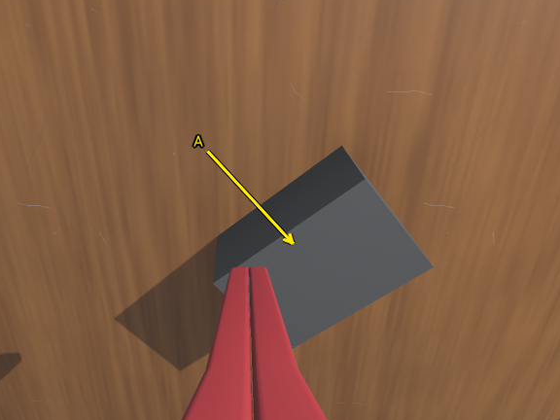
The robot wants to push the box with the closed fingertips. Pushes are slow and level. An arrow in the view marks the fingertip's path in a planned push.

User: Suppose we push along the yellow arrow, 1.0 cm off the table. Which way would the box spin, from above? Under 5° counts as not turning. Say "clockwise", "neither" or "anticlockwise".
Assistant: anticlockwise
